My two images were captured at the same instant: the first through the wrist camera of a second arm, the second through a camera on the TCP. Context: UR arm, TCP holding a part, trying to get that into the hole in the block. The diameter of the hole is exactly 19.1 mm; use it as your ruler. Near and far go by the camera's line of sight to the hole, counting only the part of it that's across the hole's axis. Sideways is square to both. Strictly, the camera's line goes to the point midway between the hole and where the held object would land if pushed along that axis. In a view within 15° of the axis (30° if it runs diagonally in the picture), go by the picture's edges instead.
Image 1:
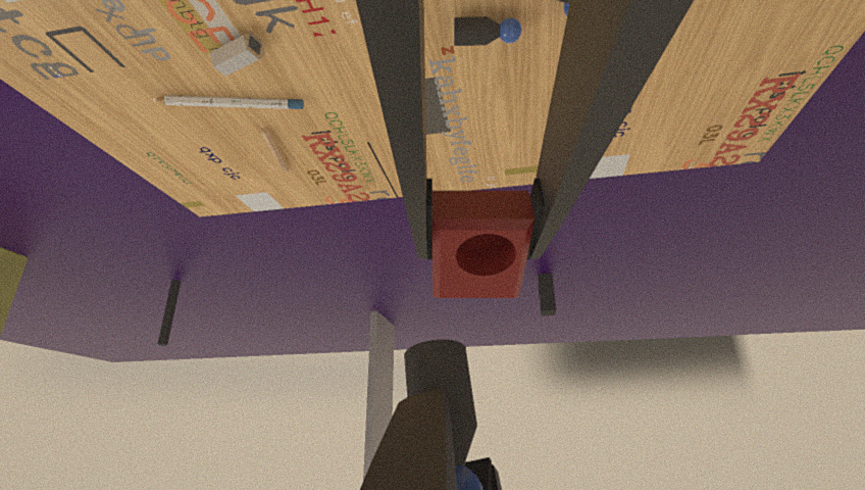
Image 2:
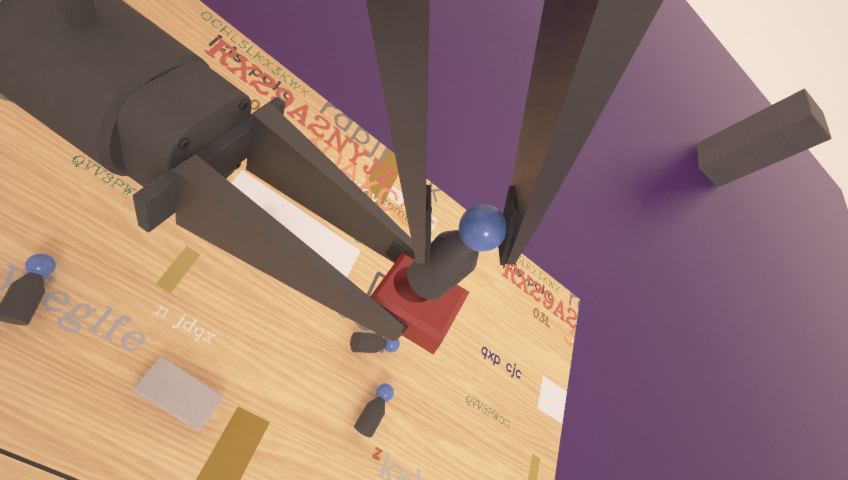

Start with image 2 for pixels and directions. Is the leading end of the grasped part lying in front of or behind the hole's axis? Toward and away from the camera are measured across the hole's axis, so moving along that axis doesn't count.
in front
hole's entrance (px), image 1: [485, 255]
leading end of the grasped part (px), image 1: [434, 350]
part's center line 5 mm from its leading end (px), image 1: [436, 368]
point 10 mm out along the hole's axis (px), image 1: [488, 279]
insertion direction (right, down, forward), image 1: [0.00, -0.71, 0.71]
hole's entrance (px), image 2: [414, 283]
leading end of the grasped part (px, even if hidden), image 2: [426, 279]
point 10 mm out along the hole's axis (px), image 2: [419, 272]
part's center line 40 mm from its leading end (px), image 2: [489, 221]
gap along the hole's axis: 31 mm
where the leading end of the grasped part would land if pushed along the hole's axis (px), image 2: [408, 316]
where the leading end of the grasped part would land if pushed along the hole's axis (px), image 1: [434, 267]
